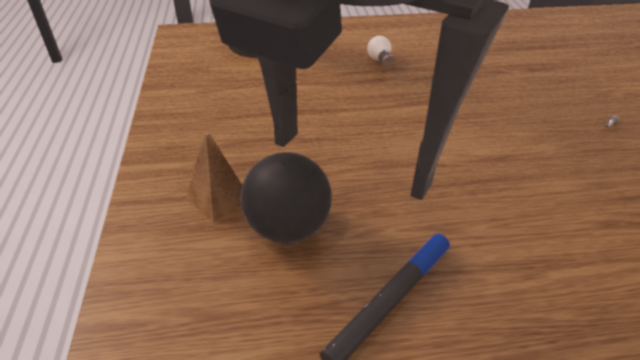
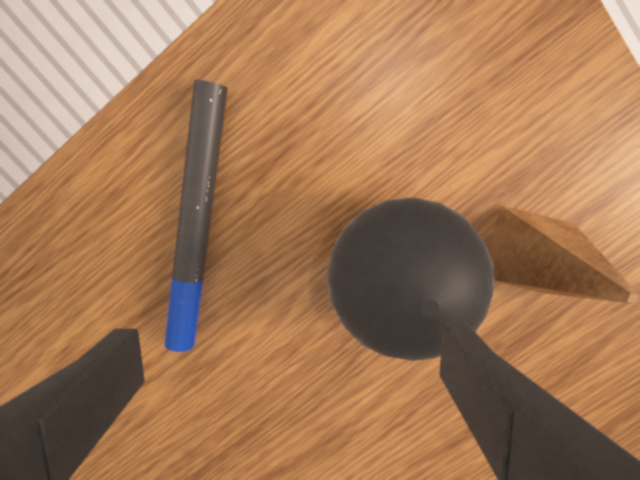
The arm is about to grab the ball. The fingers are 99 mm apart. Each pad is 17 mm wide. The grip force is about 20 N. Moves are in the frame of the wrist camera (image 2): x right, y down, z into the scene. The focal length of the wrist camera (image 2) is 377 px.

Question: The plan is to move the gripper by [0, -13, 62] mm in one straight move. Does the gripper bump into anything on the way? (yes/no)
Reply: yes

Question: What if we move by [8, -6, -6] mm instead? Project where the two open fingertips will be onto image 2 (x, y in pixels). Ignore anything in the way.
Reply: [158, 342] and [469, 336]

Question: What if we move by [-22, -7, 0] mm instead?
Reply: [75, 334] and [373, 328]
